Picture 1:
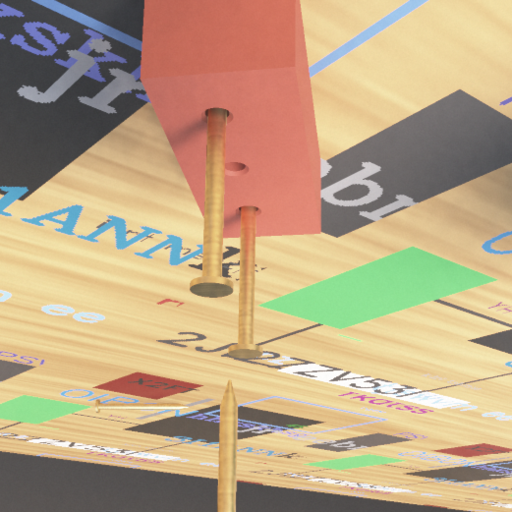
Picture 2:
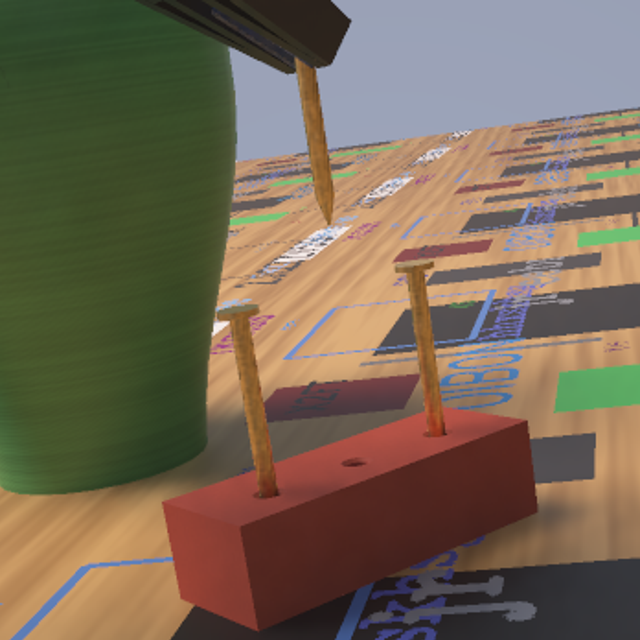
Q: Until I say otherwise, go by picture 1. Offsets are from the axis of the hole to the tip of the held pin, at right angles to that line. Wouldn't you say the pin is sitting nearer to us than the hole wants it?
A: No
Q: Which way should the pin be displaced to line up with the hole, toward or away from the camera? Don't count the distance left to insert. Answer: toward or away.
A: toward
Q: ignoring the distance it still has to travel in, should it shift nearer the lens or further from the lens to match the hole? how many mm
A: nearer the lens, 1.6 mm
